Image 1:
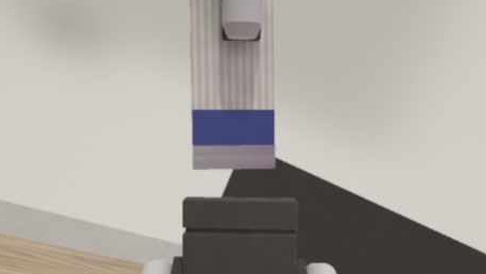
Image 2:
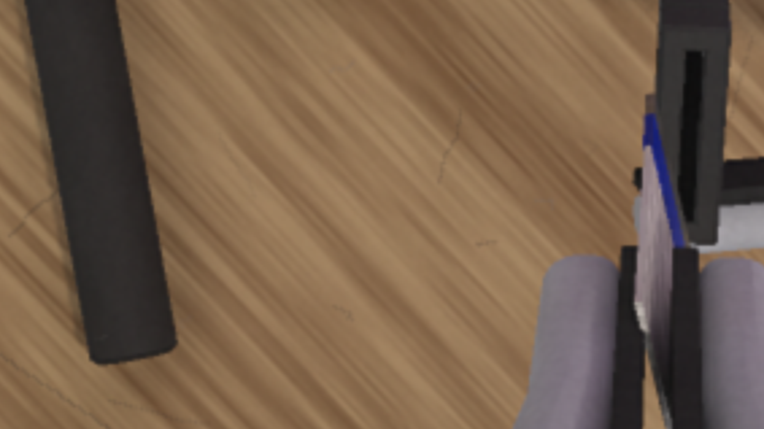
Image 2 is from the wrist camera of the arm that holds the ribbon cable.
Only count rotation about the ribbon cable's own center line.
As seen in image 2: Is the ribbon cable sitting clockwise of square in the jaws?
No
